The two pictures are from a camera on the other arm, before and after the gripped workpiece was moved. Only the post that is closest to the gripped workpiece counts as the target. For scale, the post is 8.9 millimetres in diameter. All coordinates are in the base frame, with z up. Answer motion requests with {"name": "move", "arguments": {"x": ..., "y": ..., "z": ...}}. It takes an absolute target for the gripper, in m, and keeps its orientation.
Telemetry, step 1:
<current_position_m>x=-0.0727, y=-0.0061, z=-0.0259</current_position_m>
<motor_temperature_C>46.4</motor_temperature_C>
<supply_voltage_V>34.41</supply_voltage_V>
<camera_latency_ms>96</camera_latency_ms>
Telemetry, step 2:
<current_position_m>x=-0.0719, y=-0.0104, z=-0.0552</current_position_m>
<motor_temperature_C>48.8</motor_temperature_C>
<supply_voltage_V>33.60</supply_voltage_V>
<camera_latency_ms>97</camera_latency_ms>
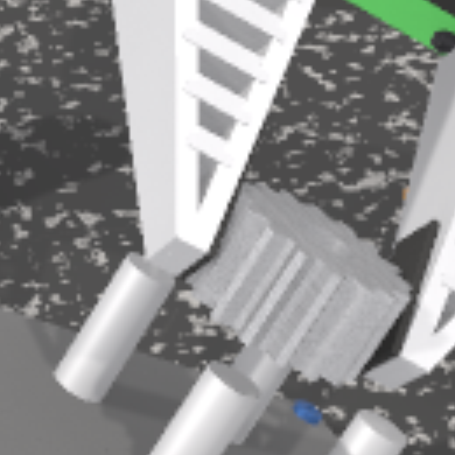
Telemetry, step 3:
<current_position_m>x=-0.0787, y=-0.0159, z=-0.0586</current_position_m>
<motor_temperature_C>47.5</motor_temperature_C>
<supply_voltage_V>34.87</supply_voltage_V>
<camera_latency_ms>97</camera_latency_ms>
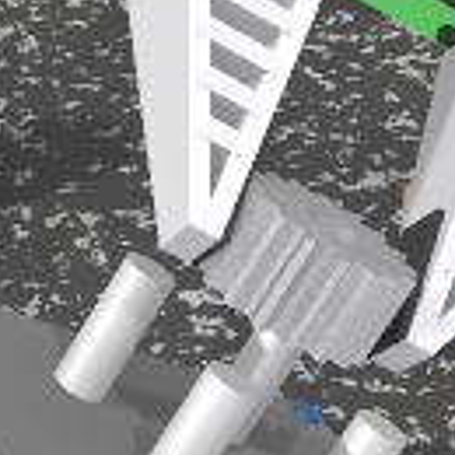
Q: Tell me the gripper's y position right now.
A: -0.0159
